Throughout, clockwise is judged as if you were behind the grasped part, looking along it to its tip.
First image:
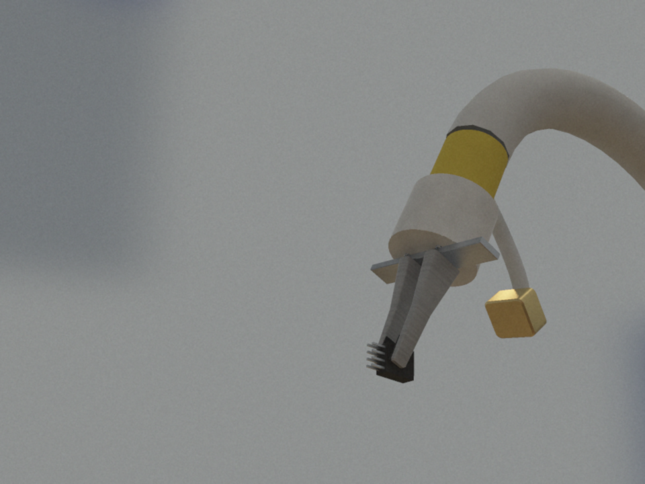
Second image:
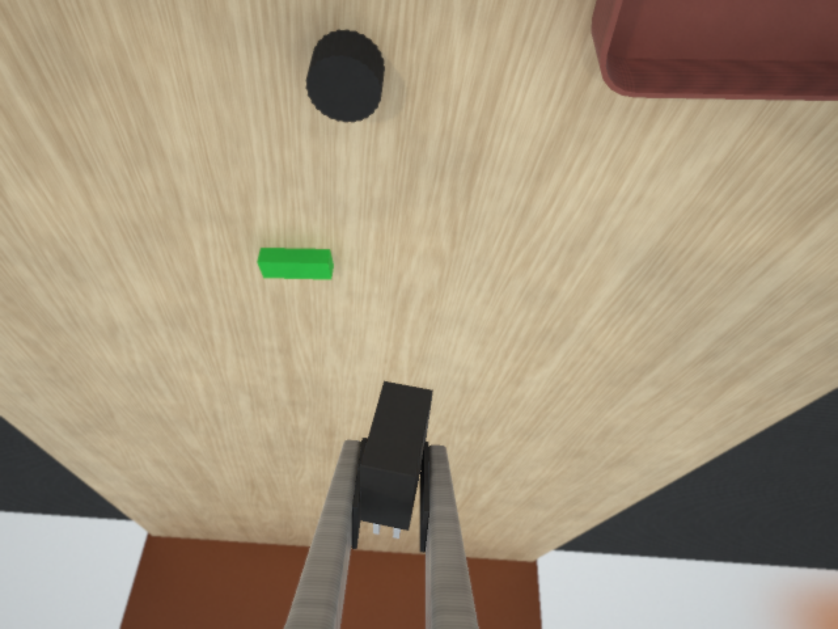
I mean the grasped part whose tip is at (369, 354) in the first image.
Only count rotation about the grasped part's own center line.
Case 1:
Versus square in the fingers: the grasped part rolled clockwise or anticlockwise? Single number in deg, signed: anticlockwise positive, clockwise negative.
-8.7
